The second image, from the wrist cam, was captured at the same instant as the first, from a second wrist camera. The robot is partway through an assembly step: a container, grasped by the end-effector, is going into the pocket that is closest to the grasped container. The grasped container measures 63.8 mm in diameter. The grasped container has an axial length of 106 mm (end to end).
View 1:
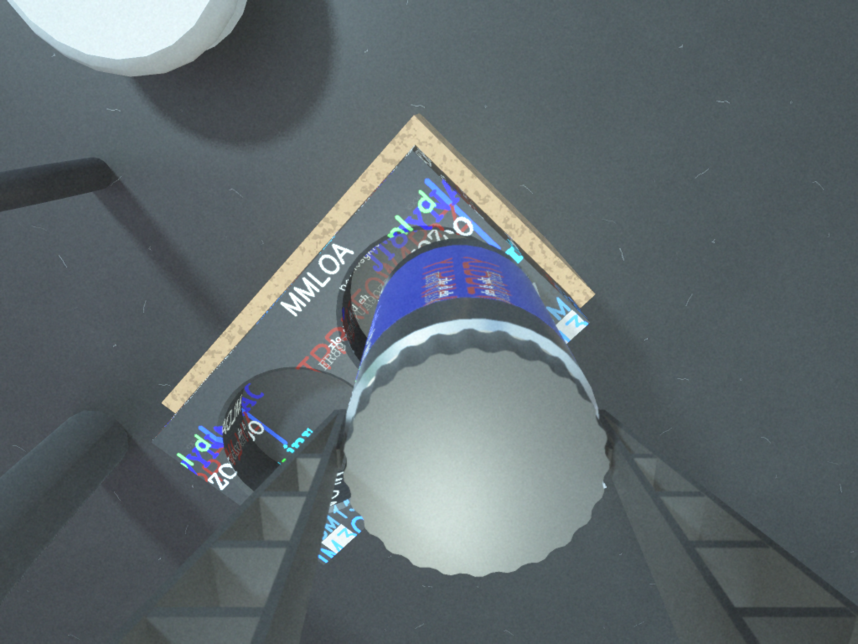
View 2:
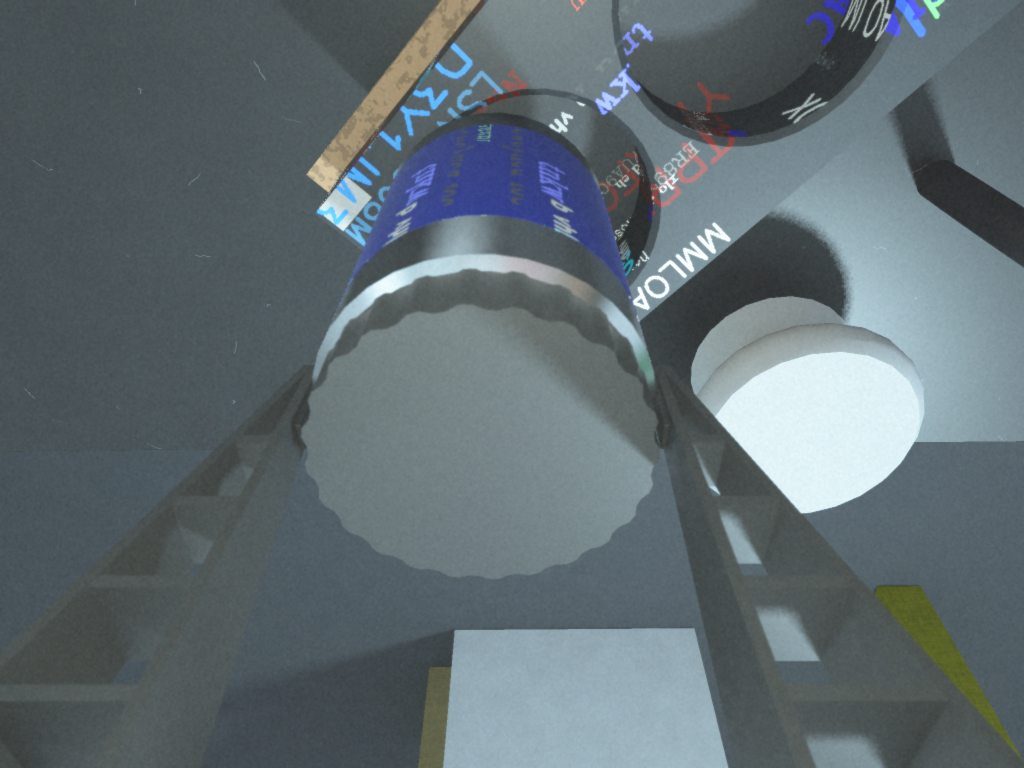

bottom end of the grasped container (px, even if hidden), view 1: [457, 316]
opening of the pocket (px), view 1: [428, 317]
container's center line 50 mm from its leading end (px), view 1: [463, 368]
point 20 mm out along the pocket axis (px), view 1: [428, 335]
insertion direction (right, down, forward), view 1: [0.00, -0.34, 0.94]
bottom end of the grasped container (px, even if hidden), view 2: [496, 222]
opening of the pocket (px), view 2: [535, 220]
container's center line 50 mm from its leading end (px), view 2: [491, 303]
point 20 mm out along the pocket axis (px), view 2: [536, 248]
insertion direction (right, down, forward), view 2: [0.00, -0.57, 0.82]
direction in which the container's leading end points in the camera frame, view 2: [0.00, -0.57, 0.82]
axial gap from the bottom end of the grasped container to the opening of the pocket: 0.1 mm
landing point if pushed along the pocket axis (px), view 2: [496, 222]
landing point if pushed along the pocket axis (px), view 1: [457, 316]
